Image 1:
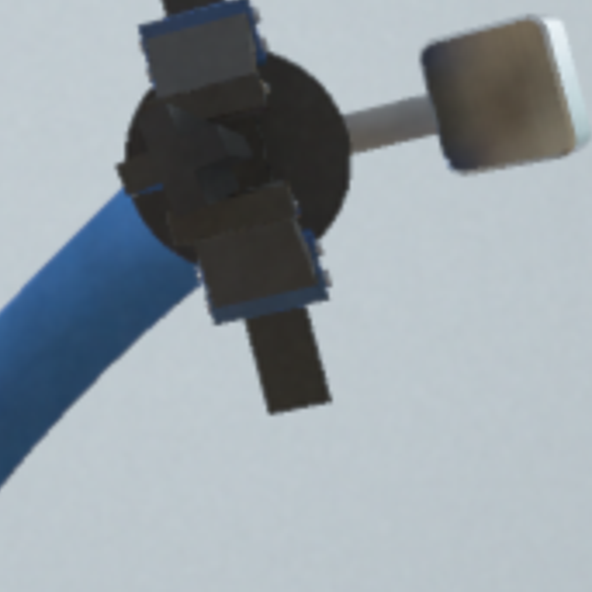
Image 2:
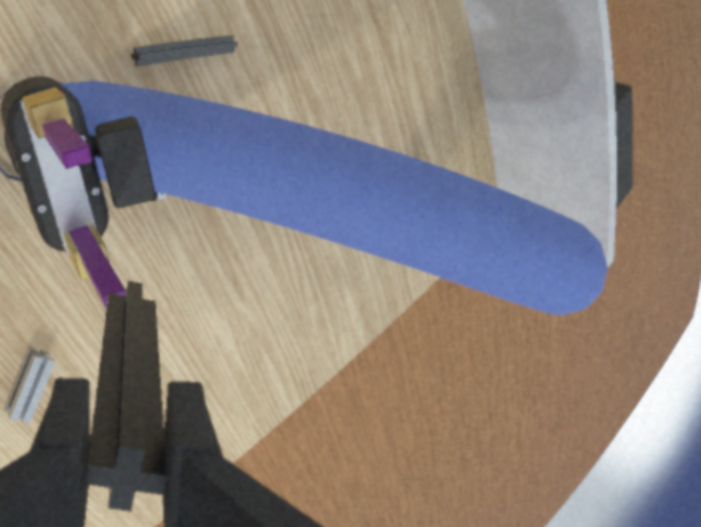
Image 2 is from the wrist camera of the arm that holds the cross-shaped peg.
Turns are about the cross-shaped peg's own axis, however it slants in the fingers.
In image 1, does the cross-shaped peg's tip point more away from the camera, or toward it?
Toward
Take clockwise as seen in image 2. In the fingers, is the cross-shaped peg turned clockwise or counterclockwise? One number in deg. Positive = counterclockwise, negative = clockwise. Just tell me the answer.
-8
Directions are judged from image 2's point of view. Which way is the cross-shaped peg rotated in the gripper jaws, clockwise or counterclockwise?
Clockwise
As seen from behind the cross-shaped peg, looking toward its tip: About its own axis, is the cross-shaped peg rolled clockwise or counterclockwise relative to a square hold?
Clockwise
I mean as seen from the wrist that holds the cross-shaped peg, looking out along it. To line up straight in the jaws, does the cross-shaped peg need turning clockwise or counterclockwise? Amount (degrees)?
Counterclockwise, 8 degrees
